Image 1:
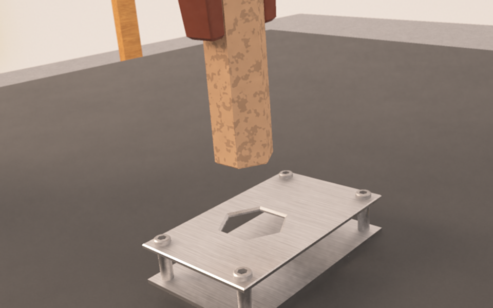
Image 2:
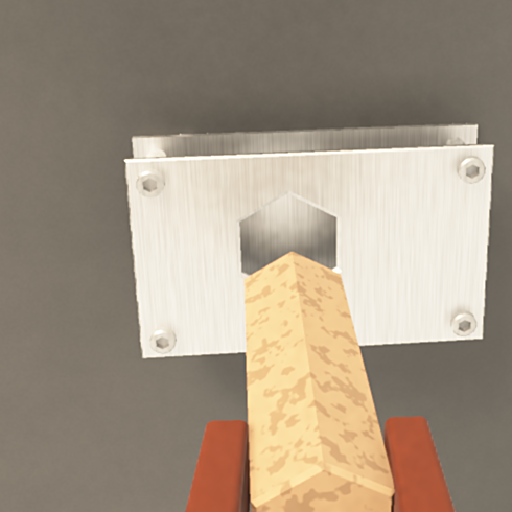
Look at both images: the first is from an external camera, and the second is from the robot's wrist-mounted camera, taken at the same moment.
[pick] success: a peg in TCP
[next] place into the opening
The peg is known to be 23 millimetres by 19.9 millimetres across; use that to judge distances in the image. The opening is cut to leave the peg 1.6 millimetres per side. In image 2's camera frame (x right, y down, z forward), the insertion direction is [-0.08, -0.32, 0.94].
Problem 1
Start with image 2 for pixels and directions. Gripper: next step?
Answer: It's lined up and straight, so slide it straight in.
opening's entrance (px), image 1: [253, 222]
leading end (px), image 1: [244, 158]
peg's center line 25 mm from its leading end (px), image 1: [239, 94]
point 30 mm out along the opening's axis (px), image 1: [247, 151]
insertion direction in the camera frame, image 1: [0.08, 0.94, 0.34]
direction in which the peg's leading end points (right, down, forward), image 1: [0.07, 0.94, 0.34]
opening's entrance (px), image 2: [289, 246]
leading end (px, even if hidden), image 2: [292, 299]
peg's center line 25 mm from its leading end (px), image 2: [302, 368]
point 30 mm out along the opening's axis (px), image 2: [297, 311]
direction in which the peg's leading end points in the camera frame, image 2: [-0.09, -0.32, 0.94]
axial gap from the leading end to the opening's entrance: 27.0 mm
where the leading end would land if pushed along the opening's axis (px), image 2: [286, 242]
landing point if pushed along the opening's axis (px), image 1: [250, 222]

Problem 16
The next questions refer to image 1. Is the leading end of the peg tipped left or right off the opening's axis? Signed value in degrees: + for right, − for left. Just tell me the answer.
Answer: 0
